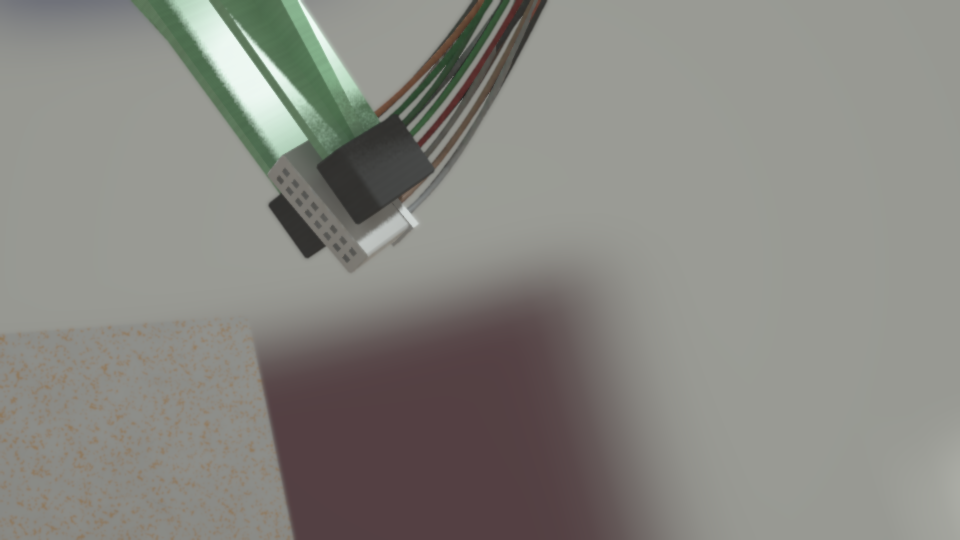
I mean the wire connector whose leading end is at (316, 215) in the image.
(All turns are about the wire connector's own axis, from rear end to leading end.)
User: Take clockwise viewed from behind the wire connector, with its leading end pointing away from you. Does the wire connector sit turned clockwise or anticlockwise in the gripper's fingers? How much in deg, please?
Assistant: 8° clockwise
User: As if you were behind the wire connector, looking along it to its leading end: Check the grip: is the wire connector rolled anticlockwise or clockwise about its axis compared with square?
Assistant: Clockwise
